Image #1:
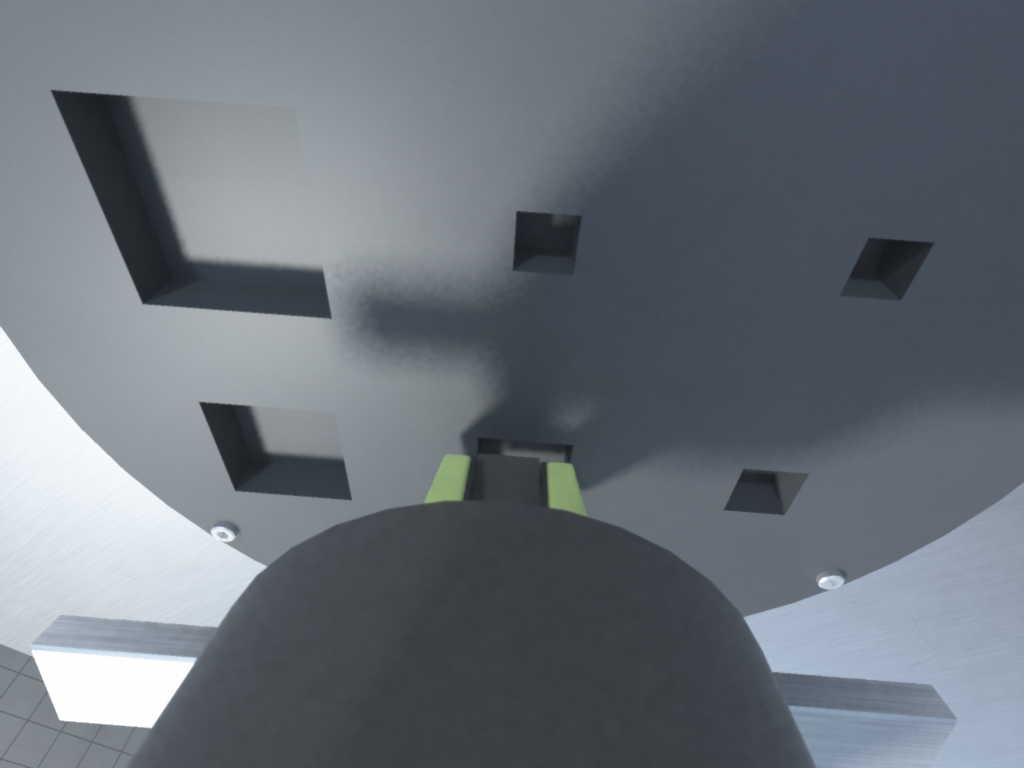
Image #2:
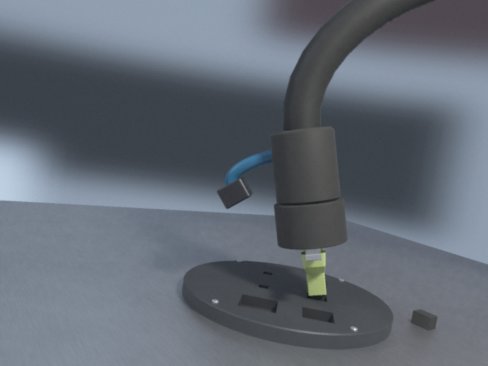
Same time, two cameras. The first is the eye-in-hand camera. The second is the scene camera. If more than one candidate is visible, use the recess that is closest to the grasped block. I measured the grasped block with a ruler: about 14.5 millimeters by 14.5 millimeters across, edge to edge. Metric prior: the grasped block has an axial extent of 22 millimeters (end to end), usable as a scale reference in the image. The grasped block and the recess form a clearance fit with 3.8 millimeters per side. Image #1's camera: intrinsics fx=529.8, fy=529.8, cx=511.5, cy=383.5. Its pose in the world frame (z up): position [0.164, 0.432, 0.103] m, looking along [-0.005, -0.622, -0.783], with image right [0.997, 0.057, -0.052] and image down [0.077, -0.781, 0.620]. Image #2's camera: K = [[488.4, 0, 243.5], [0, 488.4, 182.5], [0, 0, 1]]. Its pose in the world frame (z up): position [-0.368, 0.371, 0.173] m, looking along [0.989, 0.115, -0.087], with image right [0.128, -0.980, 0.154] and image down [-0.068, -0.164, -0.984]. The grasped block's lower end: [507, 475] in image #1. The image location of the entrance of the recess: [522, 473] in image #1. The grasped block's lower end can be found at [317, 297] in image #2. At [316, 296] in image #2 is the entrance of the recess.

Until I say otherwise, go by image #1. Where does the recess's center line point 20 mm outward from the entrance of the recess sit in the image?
[518, 543]
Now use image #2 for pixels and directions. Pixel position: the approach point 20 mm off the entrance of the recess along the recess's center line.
[319, 279]
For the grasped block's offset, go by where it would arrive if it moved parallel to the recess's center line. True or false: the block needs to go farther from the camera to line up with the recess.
True
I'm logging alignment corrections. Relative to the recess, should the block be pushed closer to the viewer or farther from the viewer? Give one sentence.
It should be pushed farther from the viewer.
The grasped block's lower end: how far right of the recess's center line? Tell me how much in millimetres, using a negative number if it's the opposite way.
1.0
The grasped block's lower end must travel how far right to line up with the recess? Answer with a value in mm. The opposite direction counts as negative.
-1.0
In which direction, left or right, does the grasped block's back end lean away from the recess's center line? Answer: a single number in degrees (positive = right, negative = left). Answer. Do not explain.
0
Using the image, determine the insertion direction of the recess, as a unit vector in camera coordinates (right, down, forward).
[-0.15, 0.98, 0.09]
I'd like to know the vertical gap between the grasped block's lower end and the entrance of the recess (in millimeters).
0.2 mm
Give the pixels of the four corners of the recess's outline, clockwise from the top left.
[306, 292], [326, 295], [327, 301], [306, 297]
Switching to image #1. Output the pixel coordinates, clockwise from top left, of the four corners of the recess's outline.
[478, 437], [573, 445], [562, 506], [476, 499]
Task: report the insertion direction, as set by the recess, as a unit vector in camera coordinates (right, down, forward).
[0.05, -0.62, 0.78]
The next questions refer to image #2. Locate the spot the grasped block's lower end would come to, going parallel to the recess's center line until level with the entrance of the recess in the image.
[317, 297]
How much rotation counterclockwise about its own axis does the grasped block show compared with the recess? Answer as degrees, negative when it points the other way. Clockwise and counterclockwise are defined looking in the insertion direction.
0
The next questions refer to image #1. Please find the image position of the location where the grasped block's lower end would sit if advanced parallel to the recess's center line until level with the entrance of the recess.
[507, 474]
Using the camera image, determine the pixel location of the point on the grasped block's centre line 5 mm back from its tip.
[506, 490]
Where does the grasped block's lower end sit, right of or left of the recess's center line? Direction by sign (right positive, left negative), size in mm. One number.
-3.6
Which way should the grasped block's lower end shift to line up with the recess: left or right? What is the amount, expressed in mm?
Right, 3.6 mm
